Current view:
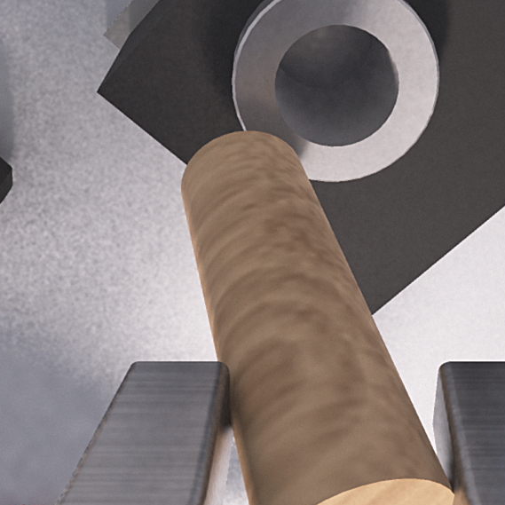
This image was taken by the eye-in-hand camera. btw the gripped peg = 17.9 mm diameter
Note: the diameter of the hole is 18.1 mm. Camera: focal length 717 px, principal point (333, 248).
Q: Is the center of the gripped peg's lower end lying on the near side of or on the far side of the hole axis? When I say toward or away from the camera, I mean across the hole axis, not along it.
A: far side

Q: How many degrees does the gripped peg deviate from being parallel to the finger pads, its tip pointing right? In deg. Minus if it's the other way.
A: -16.2

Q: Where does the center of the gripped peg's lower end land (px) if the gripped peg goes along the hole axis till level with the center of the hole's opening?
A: (244, 168)

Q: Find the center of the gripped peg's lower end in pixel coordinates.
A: (243, 185)

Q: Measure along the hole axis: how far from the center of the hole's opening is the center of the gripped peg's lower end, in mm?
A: 5.8 mm

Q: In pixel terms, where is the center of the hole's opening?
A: (337, 88)

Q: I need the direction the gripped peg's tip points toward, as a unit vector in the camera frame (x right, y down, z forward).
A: [-0.28, -0.62, 0.73]

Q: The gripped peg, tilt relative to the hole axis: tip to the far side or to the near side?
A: near side

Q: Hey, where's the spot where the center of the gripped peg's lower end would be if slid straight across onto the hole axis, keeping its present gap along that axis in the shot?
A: (341, 102)

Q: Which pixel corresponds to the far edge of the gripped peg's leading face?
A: (249, 232)

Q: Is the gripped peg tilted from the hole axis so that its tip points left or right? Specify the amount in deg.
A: 10.2 deg left

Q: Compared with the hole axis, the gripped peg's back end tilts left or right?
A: right

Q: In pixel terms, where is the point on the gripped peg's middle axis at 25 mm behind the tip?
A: (282, 301)

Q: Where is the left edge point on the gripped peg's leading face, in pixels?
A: (182, 198)

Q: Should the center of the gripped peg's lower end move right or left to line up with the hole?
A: right
